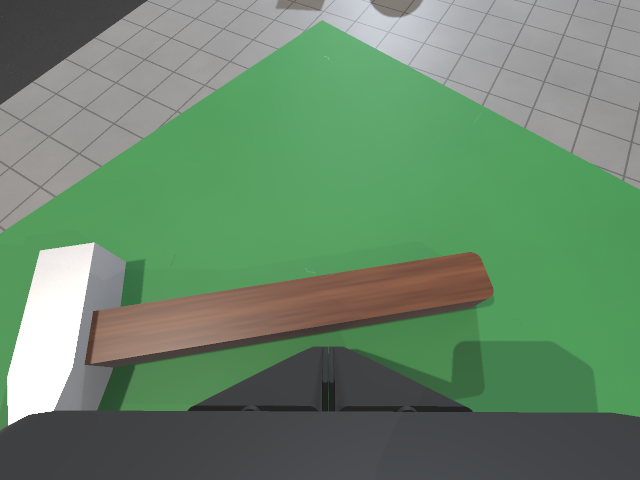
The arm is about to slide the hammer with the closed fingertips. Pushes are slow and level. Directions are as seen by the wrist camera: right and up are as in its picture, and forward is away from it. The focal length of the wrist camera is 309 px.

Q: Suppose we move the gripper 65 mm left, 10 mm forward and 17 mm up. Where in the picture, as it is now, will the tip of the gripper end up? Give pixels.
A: (176, 310)

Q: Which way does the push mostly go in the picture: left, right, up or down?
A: left

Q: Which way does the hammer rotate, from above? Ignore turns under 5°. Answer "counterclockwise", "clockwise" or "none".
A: counterclockwise
